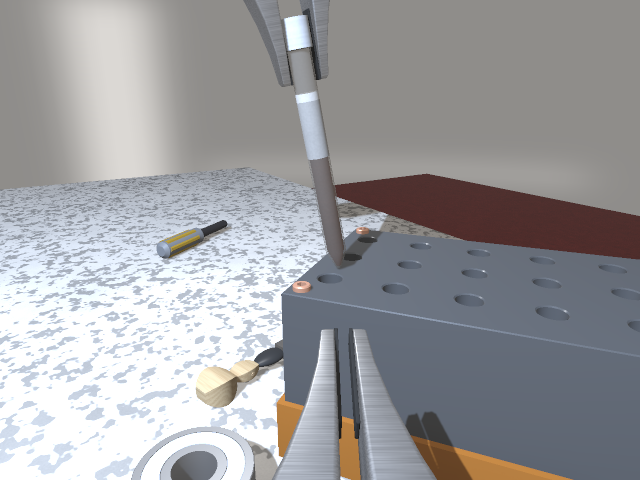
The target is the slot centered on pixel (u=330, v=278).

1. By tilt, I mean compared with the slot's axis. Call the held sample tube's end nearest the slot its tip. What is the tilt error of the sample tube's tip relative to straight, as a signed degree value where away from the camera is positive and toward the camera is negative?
+3.9°
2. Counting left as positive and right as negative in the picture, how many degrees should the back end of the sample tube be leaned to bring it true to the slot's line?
-10.0°
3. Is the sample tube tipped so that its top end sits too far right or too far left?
left
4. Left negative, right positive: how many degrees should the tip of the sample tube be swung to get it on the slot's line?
-10.0°
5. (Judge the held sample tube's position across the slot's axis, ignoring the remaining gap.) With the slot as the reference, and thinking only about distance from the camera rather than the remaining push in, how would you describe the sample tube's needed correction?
Closer to the camera
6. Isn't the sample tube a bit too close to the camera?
No
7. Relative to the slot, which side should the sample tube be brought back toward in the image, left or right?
Left
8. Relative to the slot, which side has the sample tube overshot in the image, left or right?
Right
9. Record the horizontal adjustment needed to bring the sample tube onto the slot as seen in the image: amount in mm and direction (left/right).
3.4 mm left
